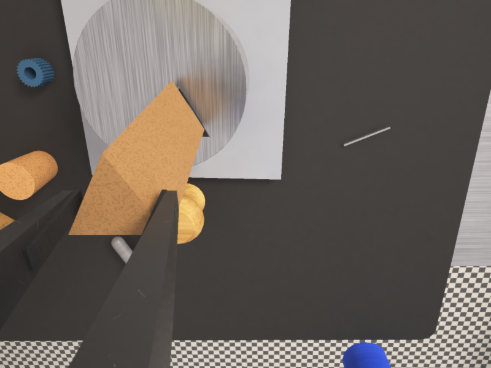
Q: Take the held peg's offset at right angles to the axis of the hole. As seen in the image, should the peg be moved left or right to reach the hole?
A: Right
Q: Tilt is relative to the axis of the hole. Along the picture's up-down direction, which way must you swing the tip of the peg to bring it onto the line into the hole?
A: Downward
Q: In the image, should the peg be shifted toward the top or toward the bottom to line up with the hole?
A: Toward the bottom
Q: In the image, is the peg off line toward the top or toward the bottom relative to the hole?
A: Toward the top
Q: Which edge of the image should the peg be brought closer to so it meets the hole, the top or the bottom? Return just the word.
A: bottom
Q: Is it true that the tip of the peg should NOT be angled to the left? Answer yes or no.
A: yes
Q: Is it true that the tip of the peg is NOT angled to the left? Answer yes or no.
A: no
